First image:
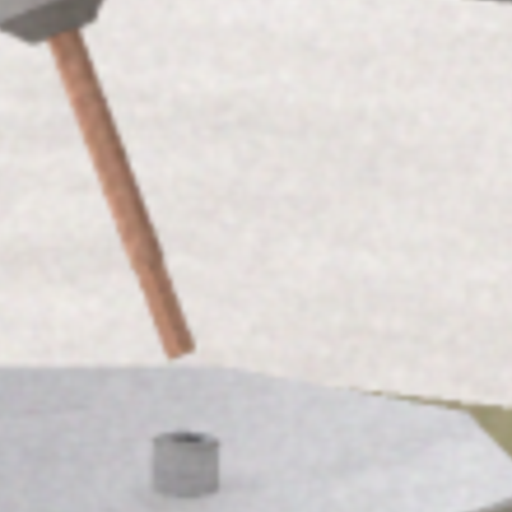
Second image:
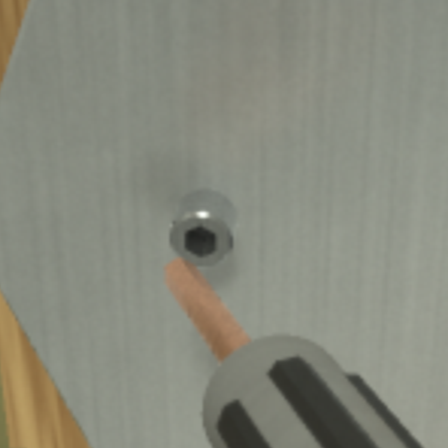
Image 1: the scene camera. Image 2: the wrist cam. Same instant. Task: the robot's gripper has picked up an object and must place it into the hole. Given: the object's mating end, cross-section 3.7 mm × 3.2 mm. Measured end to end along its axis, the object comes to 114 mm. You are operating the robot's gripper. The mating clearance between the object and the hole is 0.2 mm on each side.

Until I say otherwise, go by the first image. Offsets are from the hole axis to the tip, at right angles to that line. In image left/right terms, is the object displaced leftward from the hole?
Yes
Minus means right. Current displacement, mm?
0.7 mm
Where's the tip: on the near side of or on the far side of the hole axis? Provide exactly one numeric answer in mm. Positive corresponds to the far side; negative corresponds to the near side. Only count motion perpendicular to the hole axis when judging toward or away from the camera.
-1.8
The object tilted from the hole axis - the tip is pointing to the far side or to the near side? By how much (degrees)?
11° to the near side
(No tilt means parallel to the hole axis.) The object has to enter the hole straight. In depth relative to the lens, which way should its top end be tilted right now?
Toward the lens
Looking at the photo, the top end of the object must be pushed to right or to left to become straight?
right
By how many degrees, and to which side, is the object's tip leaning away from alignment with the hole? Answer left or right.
22 degrees, right
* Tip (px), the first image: [182, 355]
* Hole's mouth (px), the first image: [186, 438]
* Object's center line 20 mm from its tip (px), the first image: [114, 171]
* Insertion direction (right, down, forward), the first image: [-0.04, 0.96, 0.29]
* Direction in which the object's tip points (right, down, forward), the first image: [0.35, 0.93, 0.11]
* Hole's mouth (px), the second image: [200, 241]
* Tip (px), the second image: [178, 272]
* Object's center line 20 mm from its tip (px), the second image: [224, 336]
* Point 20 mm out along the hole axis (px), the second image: [175, 343]
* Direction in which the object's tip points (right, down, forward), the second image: [-0.29, -0.45, 0.84]
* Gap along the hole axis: 9.1 mm
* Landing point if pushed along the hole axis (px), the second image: [190, 229]
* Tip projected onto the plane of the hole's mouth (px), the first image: [179, 442]
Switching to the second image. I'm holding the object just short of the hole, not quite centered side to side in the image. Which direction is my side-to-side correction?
Rightward.
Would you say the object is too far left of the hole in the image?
Yes
